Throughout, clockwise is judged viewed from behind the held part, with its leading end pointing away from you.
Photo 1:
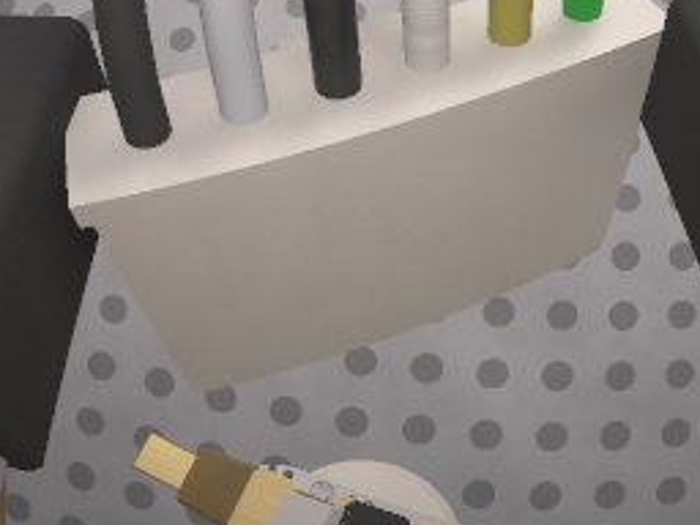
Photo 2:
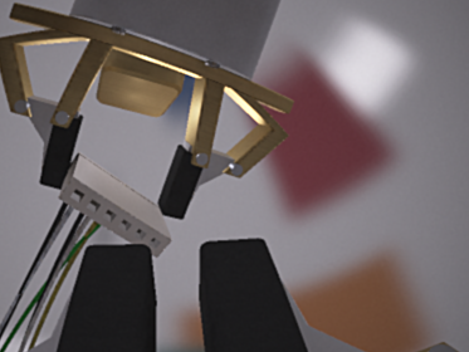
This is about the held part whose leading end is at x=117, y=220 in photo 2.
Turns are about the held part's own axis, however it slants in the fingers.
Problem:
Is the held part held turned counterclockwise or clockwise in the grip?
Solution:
counterclockwise
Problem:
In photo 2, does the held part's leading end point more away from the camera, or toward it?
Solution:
toward
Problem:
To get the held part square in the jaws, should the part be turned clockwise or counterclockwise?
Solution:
clockwise
